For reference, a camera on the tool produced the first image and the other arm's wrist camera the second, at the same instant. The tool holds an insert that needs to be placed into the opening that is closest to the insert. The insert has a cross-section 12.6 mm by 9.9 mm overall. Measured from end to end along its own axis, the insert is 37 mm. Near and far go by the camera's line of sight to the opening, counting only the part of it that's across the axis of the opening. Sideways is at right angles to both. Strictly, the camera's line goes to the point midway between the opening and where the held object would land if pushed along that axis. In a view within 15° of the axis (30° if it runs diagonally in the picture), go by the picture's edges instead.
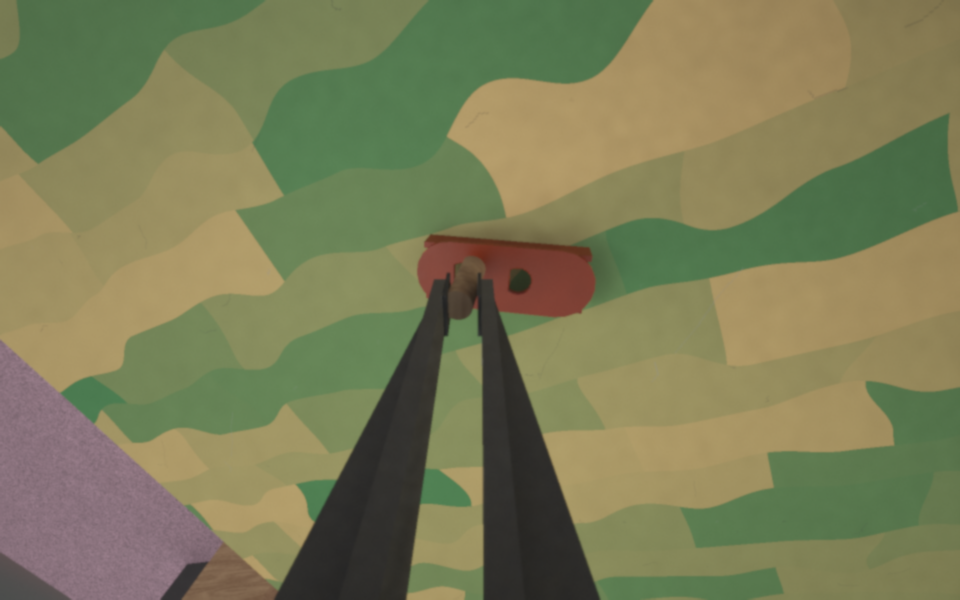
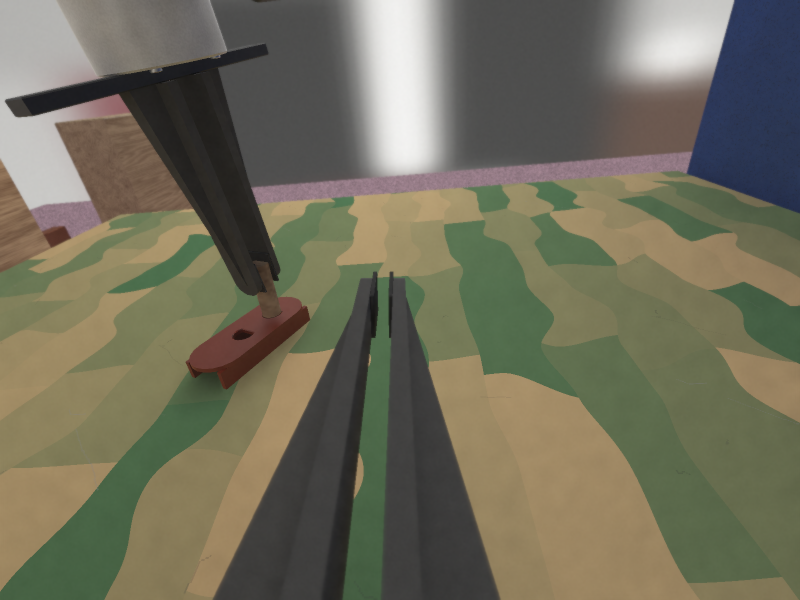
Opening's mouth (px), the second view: [272, 312]
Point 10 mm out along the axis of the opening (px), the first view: [458, 285]

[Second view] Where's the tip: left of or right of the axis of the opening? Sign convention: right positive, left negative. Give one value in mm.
+0.1
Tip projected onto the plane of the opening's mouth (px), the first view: [473, 264]
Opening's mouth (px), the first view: [462, 276]
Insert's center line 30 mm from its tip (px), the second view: [260, 273]
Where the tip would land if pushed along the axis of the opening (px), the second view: [273, 318]
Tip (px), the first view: [472, 268]

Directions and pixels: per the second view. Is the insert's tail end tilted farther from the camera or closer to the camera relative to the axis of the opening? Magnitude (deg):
0°
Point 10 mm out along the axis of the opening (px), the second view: [268, 300]
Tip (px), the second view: [272, 312]
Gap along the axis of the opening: 4.6 mm
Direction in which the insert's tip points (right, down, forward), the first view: [0.14, -0.46, 0.88]
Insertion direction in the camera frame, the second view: [0.08, 0.86, 0.50]
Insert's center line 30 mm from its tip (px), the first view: [460, 297]

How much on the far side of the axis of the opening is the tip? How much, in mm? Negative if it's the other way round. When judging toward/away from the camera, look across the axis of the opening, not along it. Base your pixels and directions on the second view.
-8.5
